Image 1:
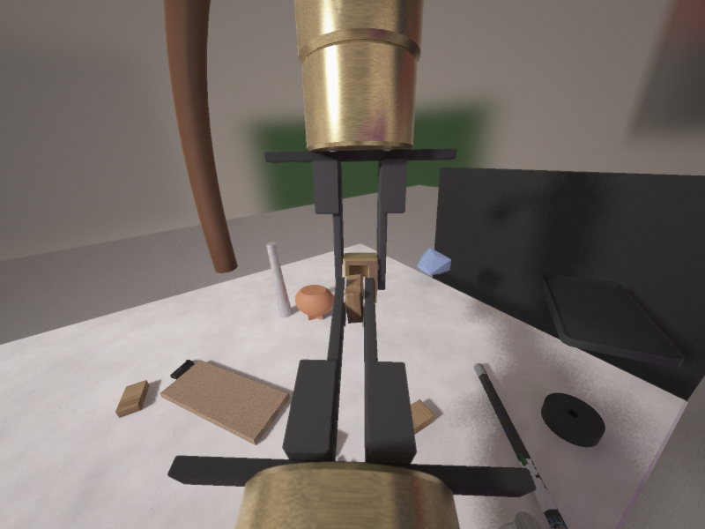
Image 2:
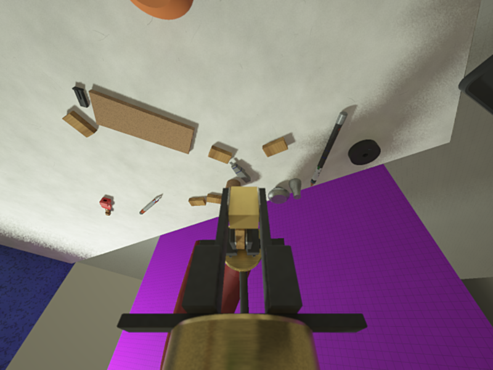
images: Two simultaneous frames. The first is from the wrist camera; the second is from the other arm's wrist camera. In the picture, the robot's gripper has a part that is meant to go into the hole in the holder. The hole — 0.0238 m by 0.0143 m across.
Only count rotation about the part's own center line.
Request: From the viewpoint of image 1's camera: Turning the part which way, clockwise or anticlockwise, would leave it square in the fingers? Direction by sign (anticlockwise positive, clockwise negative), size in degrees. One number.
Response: -6.5
